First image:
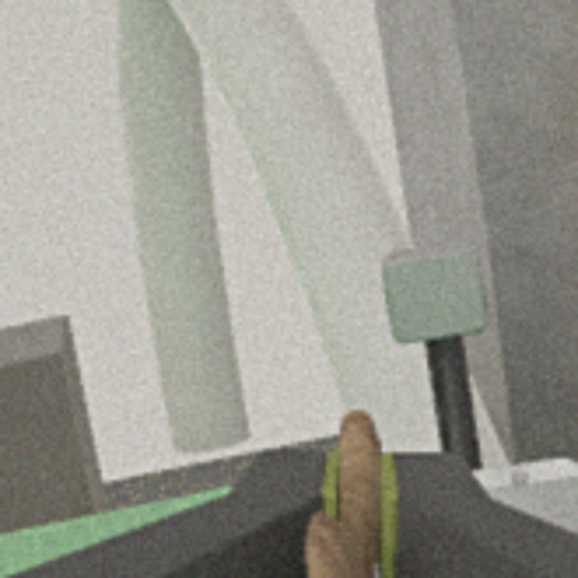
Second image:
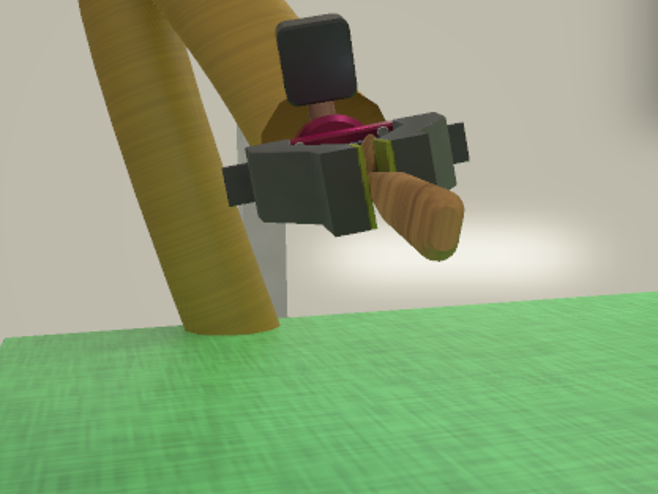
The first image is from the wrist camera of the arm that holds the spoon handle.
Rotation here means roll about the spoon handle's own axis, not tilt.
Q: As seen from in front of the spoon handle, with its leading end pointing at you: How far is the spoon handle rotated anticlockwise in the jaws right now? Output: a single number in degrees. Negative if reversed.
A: -21

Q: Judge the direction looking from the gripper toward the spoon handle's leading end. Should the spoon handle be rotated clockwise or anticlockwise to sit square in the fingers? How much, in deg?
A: clockwise, 21 degrees

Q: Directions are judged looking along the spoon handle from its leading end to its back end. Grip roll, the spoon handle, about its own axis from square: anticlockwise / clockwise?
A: clockwise

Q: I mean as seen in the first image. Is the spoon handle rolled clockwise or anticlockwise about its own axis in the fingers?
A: anticlockwise
